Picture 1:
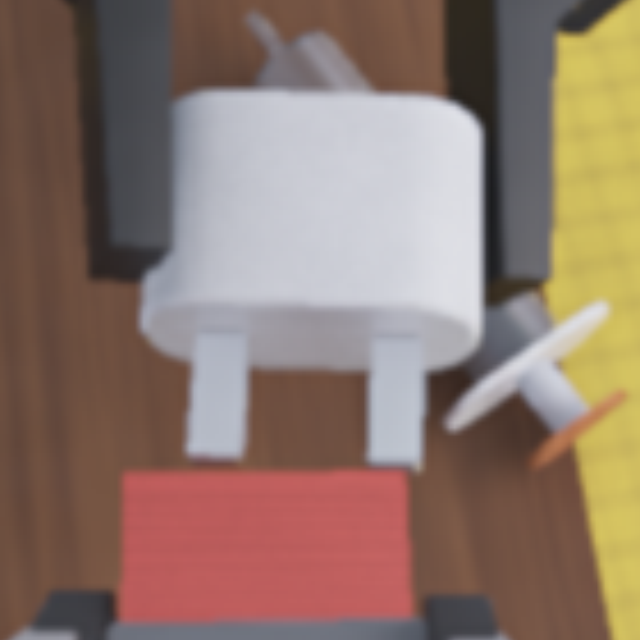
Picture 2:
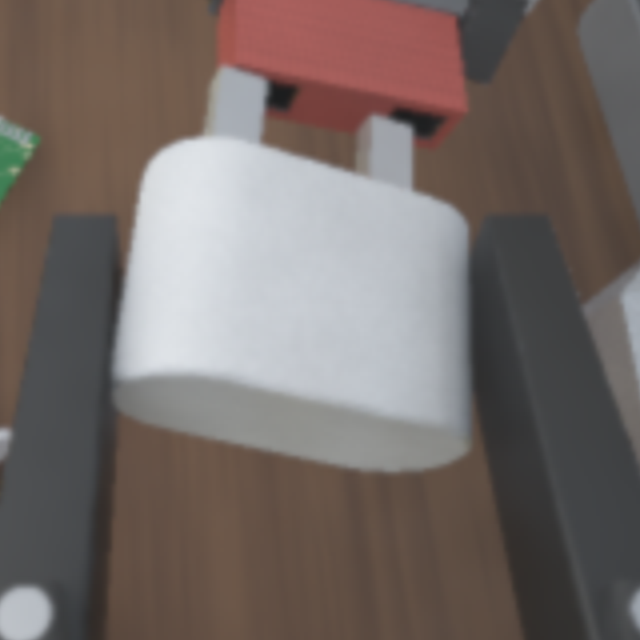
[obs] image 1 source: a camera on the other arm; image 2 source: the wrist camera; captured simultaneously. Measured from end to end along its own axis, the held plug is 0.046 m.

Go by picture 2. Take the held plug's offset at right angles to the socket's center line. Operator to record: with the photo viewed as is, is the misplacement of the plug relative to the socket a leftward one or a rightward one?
Leftward

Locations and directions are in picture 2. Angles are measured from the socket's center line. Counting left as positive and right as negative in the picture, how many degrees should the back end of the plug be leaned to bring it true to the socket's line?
-5°

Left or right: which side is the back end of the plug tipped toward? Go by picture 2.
Left

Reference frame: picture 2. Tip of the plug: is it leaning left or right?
Right.

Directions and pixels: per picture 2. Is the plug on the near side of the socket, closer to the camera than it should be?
Yes

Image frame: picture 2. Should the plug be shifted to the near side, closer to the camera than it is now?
No

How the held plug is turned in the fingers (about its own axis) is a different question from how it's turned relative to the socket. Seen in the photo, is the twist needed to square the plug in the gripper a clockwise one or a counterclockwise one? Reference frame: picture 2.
It's a counterclockwise twist.

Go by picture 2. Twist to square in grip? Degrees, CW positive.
-20°

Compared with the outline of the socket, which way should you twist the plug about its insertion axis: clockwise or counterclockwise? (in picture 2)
Twist it counterclockwise.

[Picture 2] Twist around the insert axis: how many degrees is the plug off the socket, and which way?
5°, clockwise
